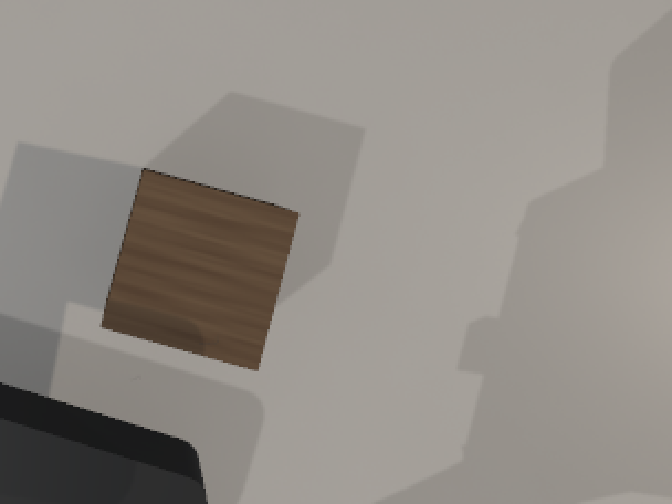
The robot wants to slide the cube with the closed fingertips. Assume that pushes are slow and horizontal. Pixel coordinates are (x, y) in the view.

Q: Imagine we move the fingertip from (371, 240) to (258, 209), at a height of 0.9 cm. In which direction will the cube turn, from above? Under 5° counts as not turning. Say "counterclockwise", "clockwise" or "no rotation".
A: counterclockwise

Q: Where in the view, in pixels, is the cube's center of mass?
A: (194, 259)
